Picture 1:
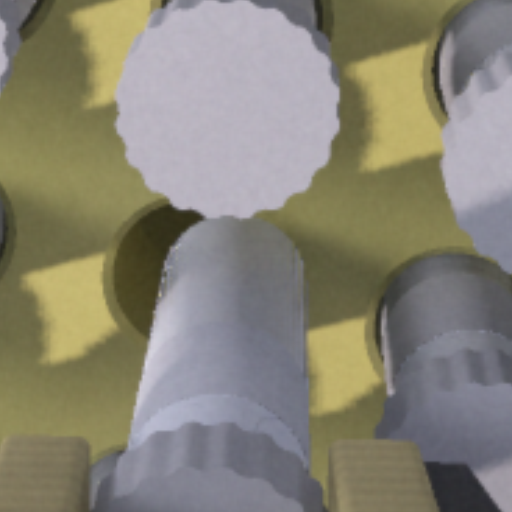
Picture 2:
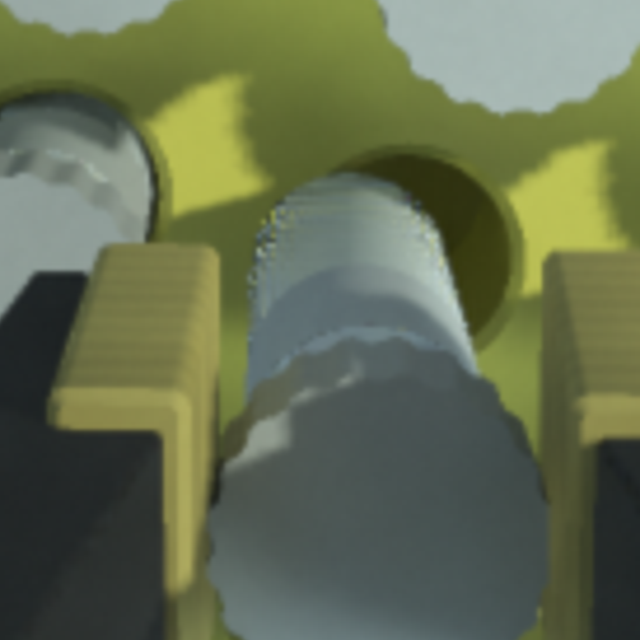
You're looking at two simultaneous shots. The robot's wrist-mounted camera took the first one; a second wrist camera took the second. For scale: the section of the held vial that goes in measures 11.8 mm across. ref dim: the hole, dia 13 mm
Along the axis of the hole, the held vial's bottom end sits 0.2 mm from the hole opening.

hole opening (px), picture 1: (190, 280)
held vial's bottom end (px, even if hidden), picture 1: (234, 279)
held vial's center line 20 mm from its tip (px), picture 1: (226, 365)
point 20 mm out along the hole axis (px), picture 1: (175, 365)
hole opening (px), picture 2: (407, 261)
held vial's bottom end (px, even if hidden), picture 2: (347, 265)
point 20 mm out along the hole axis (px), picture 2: (425, 340)
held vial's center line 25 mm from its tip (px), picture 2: (359, 366)
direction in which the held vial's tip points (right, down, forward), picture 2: [0.01, -0.10, 1.00]
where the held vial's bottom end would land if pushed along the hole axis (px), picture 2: (347, 264)
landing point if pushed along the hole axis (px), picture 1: (234, 278)
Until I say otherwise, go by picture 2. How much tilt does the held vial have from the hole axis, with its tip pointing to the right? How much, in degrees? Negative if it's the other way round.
0
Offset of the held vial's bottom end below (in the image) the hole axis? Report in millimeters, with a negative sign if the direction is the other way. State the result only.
0.2
